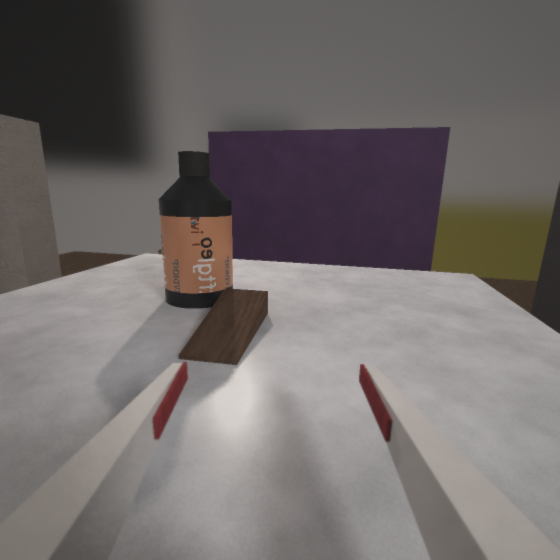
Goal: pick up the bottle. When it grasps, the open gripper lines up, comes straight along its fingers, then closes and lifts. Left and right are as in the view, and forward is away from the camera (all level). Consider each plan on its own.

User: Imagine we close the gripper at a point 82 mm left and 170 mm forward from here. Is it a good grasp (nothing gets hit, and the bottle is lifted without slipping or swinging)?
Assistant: No

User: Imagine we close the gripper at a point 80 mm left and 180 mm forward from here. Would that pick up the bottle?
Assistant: No.

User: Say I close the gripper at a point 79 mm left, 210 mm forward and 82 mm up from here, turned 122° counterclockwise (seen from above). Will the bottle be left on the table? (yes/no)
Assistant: no
